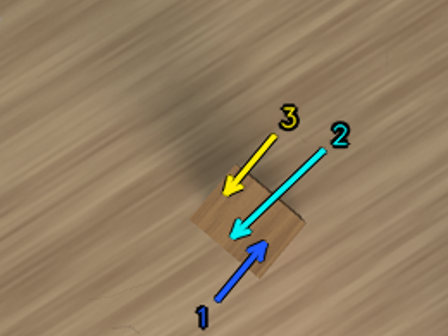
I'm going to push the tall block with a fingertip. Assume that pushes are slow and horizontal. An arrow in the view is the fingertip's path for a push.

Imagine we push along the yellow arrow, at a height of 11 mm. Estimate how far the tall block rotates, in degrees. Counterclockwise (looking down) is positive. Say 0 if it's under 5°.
40
